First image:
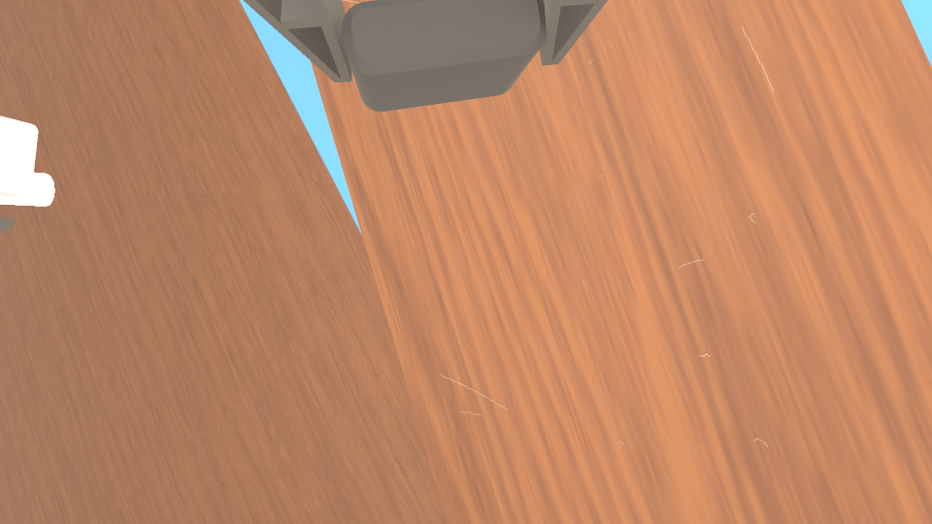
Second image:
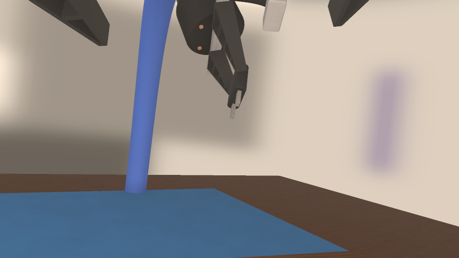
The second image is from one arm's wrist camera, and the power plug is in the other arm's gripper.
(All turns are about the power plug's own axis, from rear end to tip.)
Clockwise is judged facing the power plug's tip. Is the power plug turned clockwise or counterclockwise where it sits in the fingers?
Clockwise
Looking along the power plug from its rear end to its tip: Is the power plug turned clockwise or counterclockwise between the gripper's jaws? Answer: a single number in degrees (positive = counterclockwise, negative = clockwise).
4
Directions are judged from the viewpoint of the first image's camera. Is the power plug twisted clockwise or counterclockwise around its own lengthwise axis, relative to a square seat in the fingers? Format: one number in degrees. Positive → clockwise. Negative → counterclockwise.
-4
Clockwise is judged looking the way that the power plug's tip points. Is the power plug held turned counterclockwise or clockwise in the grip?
Counterclockwise
